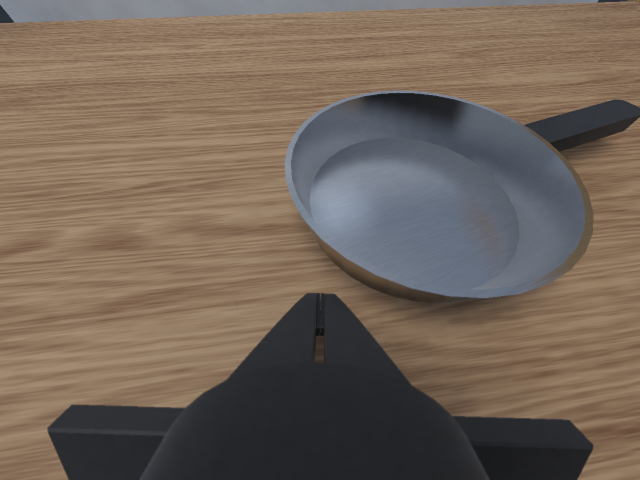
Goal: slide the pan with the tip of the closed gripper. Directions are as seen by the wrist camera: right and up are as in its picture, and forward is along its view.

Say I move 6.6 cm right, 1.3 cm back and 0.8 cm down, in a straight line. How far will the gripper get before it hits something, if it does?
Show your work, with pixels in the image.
Path of the gripper's tip: (320, 296) to (463, 320)
Height above the table: 0.8 cm to 1.5 cm
Nothing is in the way.
Answer: All the way
